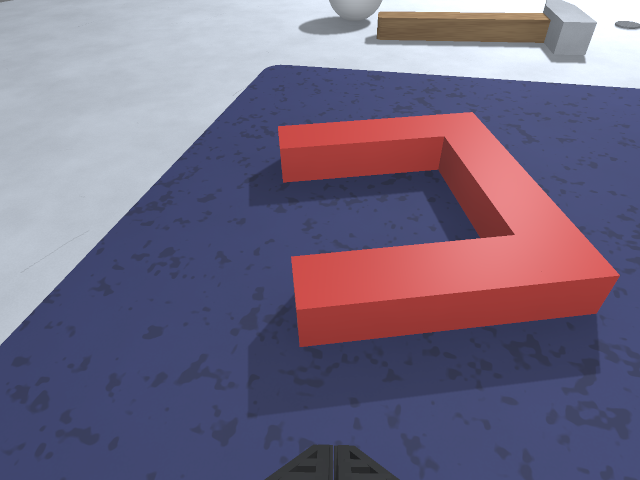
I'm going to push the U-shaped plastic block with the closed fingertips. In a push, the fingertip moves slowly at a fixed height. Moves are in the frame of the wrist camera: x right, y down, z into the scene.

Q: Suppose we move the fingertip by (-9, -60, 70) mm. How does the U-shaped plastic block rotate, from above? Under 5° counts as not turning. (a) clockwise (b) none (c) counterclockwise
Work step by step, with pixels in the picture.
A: The push goes from (333, 469) to (307, 251).
In the picture, it goes mostly up.
The center of mass is at (430, 199).
The push's line passes left of the center of mass.
Pushing up, left of the center of mass, turns it clockwise.
Answer: a
